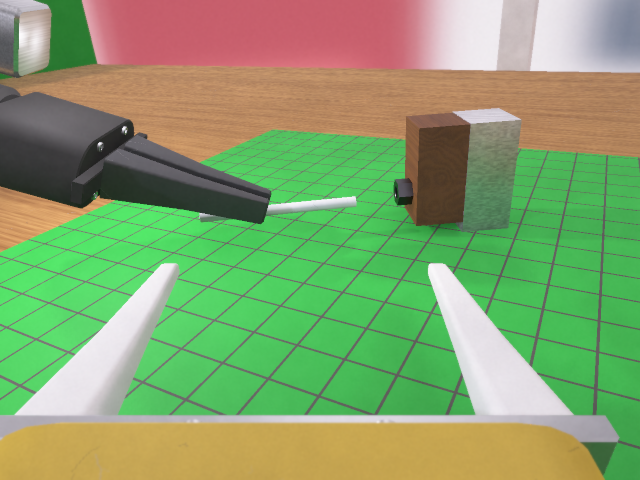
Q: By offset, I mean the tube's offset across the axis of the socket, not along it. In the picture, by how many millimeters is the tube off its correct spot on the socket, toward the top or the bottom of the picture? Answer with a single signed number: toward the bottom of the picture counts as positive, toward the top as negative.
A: +3 mm
